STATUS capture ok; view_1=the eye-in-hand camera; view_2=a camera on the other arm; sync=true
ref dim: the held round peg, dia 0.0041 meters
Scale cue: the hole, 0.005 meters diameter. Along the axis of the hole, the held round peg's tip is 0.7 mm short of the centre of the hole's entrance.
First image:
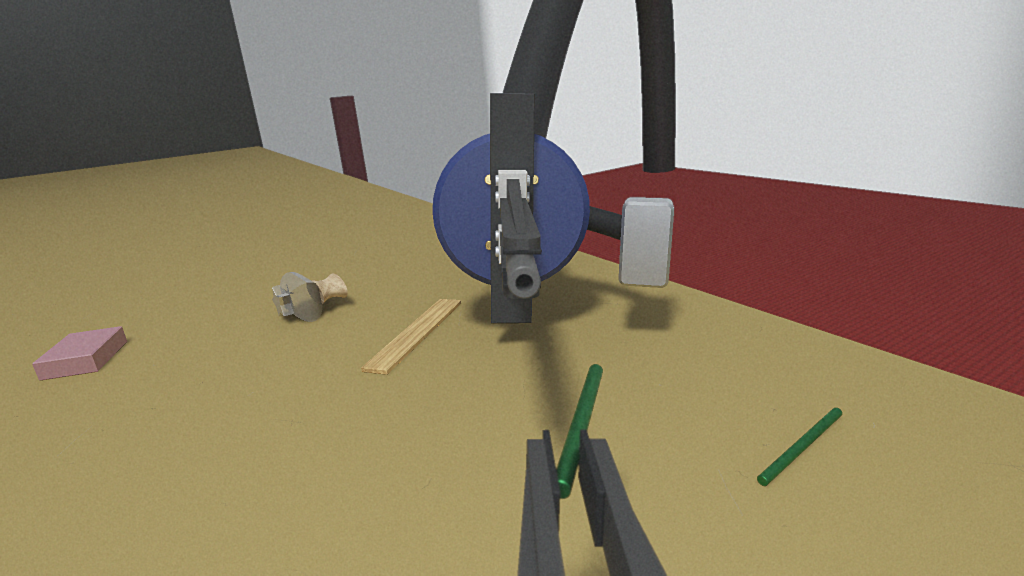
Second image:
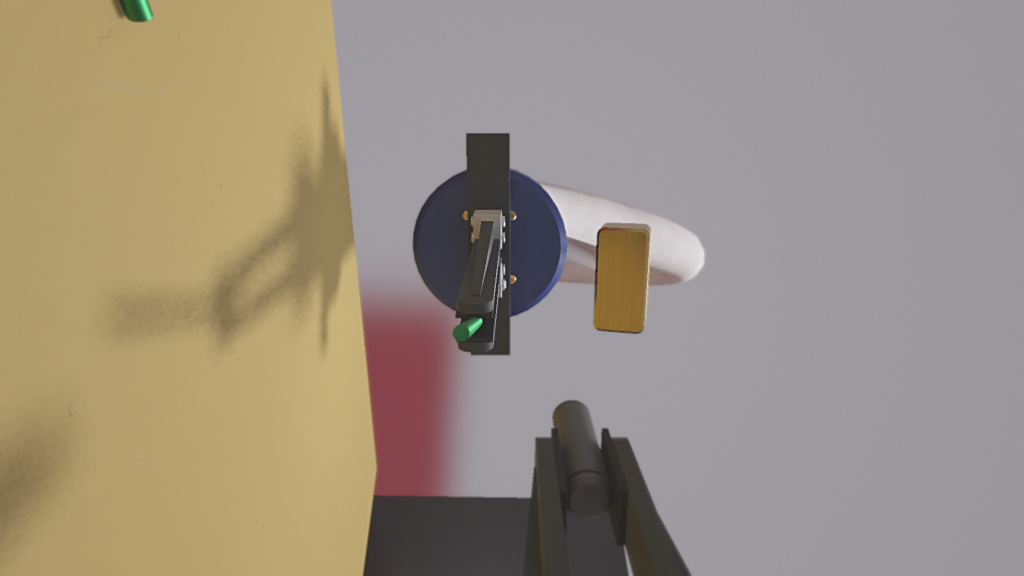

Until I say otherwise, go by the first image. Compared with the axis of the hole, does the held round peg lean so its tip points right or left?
right
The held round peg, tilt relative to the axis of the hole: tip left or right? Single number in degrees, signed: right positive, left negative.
15
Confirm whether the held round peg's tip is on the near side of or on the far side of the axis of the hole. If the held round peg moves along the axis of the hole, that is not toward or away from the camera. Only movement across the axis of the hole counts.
far side
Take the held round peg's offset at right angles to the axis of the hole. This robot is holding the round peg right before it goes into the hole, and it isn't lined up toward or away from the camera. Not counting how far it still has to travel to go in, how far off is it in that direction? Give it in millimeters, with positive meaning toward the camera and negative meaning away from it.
-31.3 mm
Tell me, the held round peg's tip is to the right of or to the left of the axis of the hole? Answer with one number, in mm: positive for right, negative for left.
11.4
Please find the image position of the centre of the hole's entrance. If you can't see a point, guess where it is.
(524, 282)
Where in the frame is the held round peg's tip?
(596, 370)
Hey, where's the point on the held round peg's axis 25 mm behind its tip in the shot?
(584, 409)
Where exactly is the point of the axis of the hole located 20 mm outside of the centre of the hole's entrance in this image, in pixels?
(528, 303)
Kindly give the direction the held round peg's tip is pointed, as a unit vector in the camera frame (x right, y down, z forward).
[0.25, -0.25, 0.93]
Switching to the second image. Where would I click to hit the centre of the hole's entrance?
(571, 416)
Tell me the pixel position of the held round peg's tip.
(461, 333)
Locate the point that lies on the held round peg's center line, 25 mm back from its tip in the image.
(468, 327)
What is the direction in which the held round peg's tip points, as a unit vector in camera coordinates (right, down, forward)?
[0.00, -0.01, -1.00]
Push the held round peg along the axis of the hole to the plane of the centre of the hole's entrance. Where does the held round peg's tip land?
(460, 334)
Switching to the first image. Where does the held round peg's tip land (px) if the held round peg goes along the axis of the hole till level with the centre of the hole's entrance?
(595, 369)
